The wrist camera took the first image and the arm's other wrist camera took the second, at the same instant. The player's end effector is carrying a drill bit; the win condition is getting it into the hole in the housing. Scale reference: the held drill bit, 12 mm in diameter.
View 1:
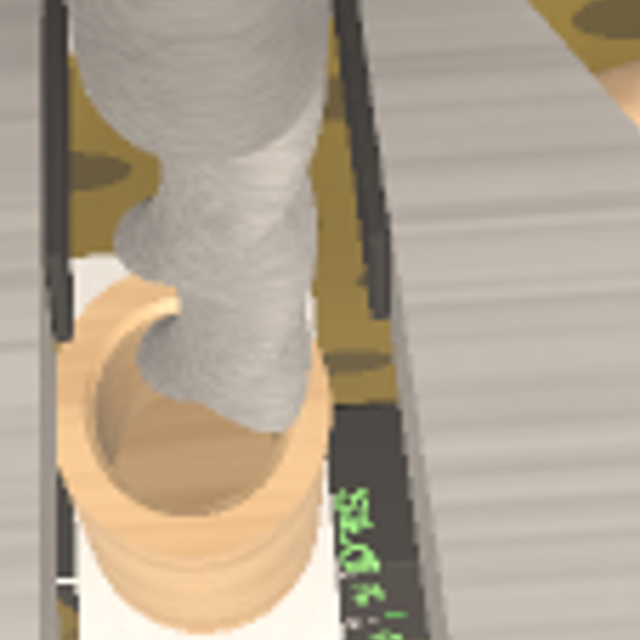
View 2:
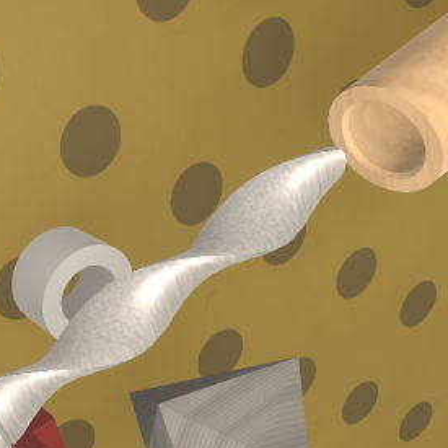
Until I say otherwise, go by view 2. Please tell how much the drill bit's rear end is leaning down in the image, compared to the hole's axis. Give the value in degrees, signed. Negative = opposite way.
-1
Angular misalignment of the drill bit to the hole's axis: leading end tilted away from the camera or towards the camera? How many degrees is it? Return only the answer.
towards, 1°
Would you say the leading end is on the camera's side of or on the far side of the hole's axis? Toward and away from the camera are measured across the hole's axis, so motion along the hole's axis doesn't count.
camera's side
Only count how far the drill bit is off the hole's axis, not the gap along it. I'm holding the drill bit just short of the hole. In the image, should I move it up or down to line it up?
down
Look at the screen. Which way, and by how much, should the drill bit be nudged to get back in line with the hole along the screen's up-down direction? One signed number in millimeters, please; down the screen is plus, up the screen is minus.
+1.9 mm
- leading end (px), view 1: (225, 372)
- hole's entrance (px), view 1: (188, 404)
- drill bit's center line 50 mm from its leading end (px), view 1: (210, 165)
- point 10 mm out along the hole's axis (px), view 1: (185, 377)
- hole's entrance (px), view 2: (381, 140)
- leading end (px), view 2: (327, 167)
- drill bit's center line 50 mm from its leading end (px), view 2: (90, 344)
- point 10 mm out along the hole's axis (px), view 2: (338, 173)
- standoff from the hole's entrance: 12.3 mm
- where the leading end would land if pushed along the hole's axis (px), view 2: (380, 126)
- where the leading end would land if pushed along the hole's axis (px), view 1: (227, 405)
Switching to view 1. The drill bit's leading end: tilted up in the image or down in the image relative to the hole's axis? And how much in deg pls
down, 1°
